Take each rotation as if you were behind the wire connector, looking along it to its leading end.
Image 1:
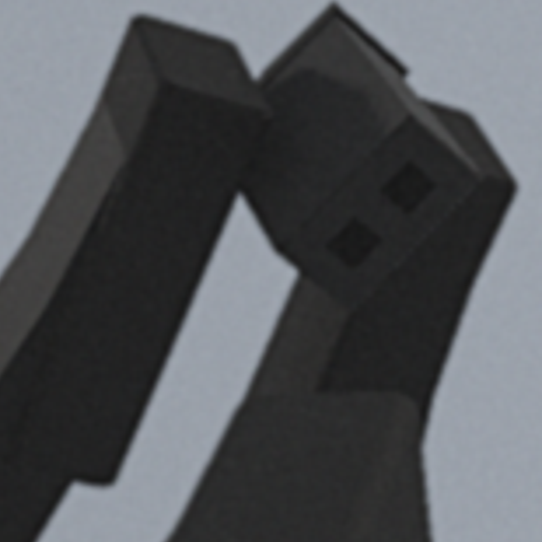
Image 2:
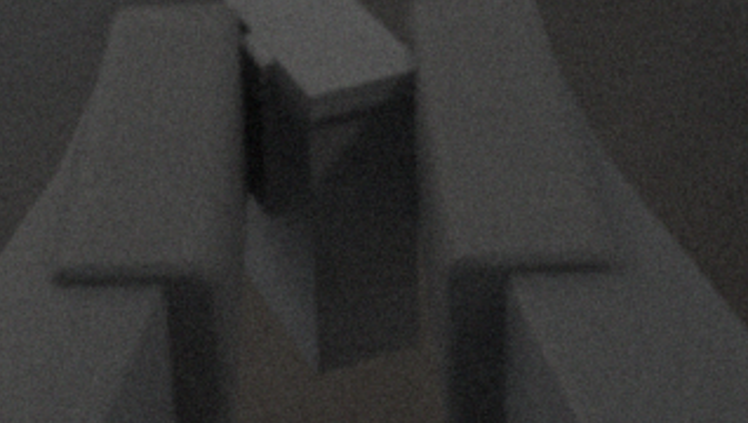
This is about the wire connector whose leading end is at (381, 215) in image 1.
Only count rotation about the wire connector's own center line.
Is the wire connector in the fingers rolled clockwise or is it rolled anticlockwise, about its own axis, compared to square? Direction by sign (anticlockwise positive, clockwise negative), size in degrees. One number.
24
